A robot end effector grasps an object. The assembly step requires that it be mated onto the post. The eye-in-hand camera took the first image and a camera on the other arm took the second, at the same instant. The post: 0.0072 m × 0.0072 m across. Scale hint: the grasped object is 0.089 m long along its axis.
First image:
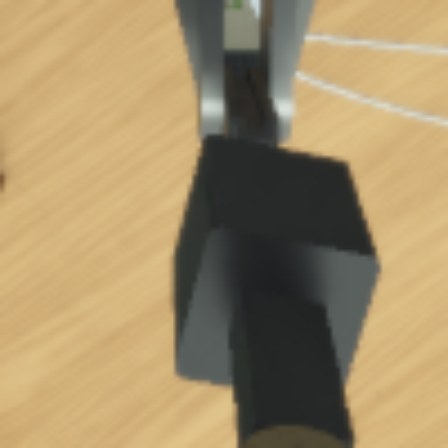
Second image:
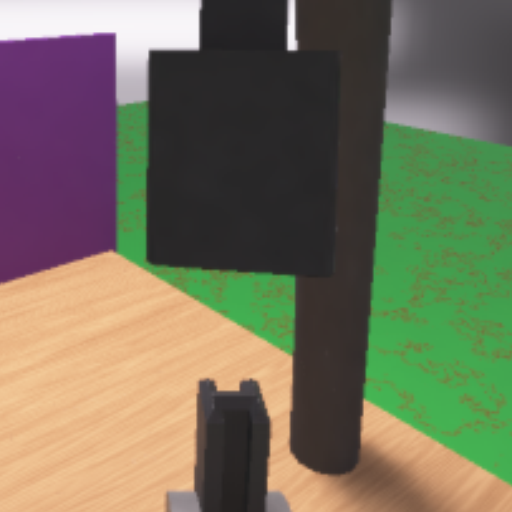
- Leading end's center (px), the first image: (260, 212)
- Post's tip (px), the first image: (255, 144)
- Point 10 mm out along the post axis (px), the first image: (261, 166)
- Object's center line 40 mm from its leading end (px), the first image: (293, 433)
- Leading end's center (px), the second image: (239, 247)
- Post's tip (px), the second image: (233, 393)
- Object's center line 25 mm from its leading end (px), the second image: (243, 27)
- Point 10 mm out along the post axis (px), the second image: (237, 315)
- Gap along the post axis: 16 mm
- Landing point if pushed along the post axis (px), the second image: (233, 371)
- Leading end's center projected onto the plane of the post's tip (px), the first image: (249, 172)
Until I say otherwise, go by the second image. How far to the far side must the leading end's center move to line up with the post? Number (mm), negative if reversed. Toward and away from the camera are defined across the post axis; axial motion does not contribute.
-4
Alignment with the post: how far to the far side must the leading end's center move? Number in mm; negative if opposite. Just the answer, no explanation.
-4
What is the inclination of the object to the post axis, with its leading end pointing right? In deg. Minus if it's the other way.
+2
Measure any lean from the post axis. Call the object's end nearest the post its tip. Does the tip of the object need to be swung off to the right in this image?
No.
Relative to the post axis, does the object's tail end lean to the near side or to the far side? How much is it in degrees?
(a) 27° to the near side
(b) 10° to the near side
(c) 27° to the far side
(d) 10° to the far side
d
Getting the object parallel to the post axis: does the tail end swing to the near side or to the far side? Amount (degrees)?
Near side, 10°
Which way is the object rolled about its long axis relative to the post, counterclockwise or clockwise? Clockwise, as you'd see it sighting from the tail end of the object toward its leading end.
Clockwise
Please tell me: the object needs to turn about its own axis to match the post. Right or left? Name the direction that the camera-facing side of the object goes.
Right
